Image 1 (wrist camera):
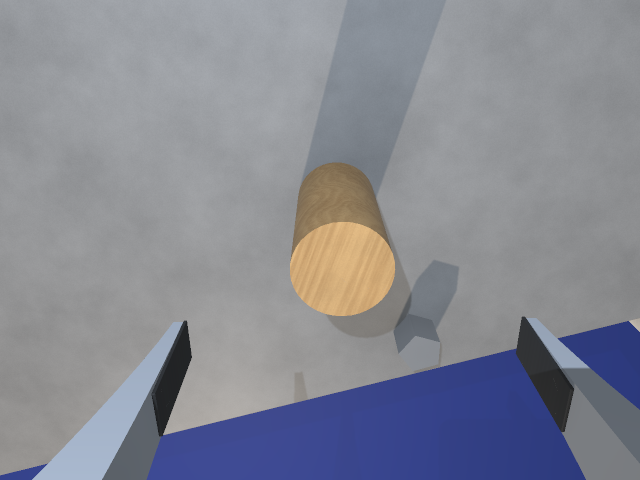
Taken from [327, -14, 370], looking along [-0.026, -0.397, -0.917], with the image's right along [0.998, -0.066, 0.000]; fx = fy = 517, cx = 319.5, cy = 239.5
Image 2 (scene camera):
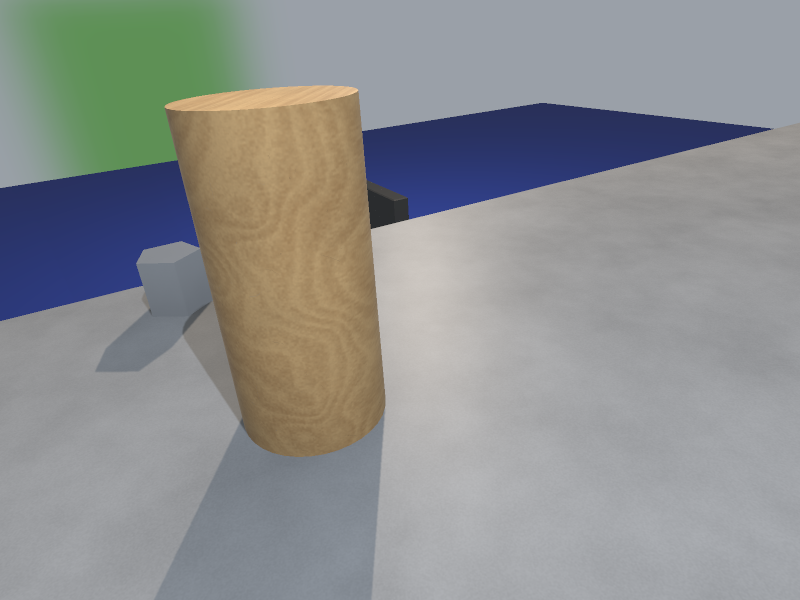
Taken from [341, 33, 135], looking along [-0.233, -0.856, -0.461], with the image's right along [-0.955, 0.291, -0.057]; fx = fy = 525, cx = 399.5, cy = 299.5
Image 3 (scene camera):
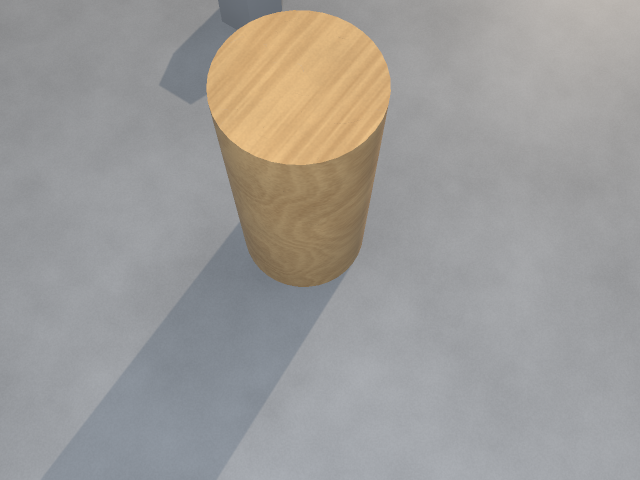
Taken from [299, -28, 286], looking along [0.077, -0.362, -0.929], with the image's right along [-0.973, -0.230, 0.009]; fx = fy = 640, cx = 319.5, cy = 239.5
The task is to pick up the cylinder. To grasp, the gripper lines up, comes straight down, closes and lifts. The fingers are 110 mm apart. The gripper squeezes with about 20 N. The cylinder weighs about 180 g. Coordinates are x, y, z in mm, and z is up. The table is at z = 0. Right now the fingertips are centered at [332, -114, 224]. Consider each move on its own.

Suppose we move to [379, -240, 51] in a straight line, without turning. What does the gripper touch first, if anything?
Nothing

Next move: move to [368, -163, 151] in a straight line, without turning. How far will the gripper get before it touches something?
All the way

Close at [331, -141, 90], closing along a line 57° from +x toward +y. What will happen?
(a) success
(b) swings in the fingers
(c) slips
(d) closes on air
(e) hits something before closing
a

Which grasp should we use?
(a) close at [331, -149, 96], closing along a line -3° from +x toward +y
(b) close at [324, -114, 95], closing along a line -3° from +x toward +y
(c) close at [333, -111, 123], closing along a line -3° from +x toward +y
(a)

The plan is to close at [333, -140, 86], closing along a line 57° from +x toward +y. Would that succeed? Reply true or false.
true

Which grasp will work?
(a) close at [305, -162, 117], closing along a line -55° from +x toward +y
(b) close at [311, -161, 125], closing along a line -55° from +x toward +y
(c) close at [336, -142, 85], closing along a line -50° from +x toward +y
(c)
